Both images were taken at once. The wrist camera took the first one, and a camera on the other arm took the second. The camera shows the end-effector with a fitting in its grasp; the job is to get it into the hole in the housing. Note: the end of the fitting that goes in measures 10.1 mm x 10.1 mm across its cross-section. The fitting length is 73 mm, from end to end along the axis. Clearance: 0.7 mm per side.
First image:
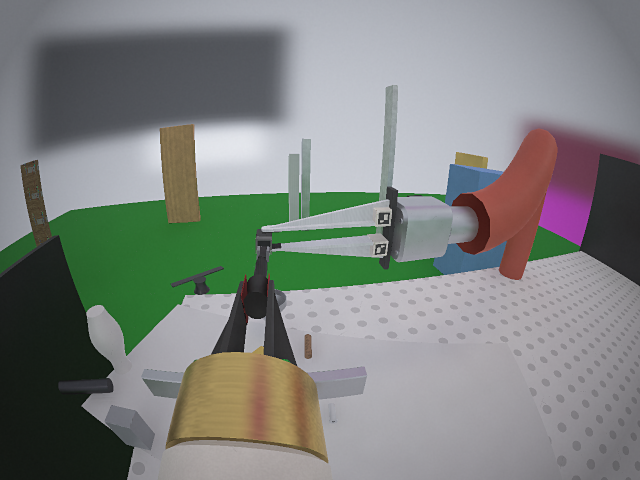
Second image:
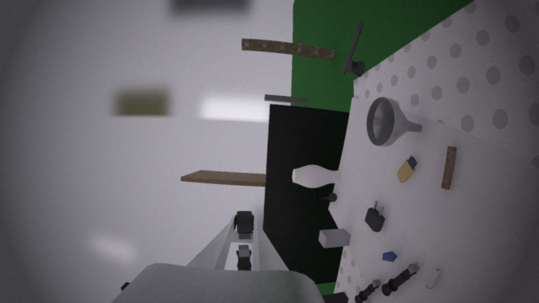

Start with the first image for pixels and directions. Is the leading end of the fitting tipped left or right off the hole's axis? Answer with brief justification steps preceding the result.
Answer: Leading end at (263, 251)
50 mm back along its center line: (259, 284)
If it were straight, that would be at (262, 284)
The difference has a component of 3.1 px left
At about 1.47 px/mm, that's 3.1 / 1.47 = 2.1 mm
Its back end leans asin(2.1 / 50) = 2° that way, so its leading end points right
=> right
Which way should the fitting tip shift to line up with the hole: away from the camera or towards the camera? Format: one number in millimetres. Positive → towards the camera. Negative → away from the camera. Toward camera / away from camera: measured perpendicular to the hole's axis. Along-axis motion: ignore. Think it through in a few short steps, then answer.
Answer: The first image: leading end at (263, 251), hole at (263, 247)
The second image: leading end at (243, 247), hole at (244, 236)
Let g be the gap along the axis, d the offset away from the first image's camera, and s the offset to the right in the first image
s ≈ 0.0 mm
In the first image it looks 3.8 mm out along the axis: 0.44 g + 0.9 d = 3.8
In the second image it looks 10.6 mm out along the axis: 0.91 g - 0.03 d + 0.41 s = 10.6
Solving: g = 11.6 mm, d = -1.4 mm
=> -1.4
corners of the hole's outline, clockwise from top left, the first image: (257, 240), (270, 241), (270, 252), (257, 252)
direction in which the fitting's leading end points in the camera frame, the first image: [-0.13, -0.41, 0.90]
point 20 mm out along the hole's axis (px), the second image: (245, 254)
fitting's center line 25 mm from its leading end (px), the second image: (244, 267)
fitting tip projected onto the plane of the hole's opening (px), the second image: (243, 236)
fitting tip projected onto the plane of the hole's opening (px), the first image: (263, 245)
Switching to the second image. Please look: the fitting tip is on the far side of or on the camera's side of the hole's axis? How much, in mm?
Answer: camera's side, 0.1 mm
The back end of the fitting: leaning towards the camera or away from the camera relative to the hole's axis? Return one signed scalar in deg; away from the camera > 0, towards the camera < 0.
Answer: +2
